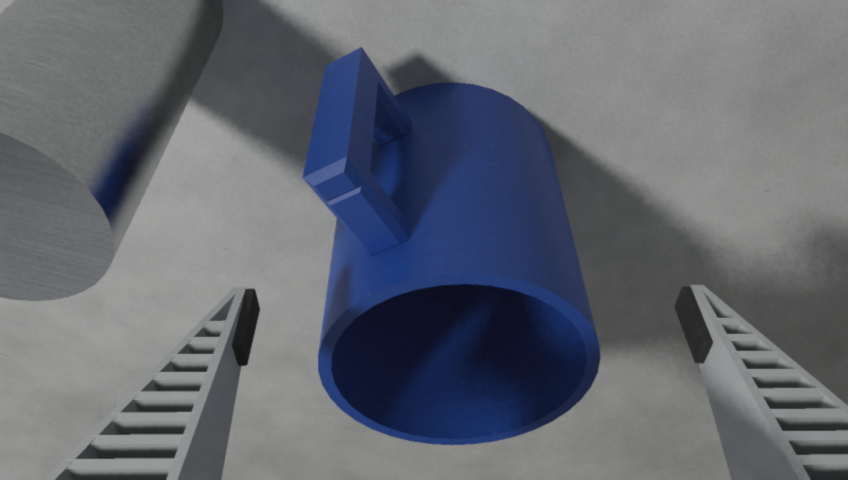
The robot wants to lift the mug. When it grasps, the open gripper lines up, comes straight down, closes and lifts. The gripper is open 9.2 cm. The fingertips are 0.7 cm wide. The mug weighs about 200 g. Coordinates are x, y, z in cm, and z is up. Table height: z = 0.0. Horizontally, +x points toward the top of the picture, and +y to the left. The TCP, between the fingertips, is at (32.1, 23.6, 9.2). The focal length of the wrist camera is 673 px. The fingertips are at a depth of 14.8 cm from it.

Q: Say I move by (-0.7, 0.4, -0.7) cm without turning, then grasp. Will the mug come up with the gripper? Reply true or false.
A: false

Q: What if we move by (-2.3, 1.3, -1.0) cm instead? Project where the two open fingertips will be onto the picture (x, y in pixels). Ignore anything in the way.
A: (230, 329) and (593, 327)

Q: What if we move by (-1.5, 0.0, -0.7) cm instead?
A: (272, 316) and (652, 314)

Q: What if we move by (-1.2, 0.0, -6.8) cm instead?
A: (303, 159) and (605, 158)

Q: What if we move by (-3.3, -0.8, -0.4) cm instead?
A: (315, 373) and (673, 372)

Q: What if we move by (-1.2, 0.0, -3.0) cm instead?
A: (285, 245) and (633, 244)
